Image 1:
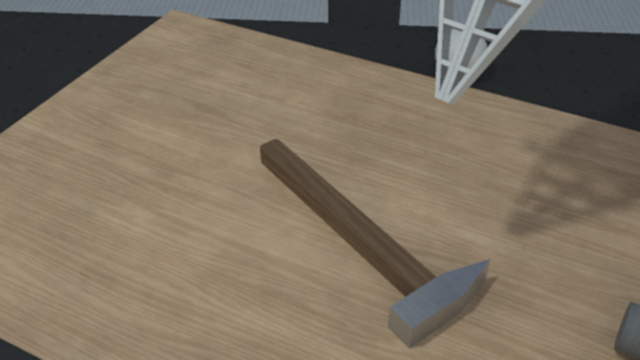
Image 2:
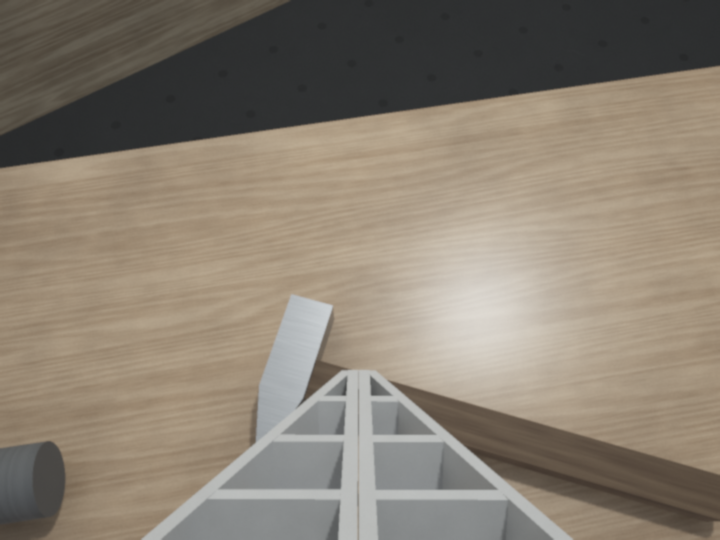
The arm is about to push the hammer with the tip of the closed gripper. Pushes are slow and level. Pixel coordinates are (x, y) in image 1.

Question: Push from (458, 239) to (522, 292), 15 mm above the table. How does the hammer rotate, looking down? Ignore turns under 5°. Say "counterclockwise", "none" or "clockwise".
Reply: clockwise
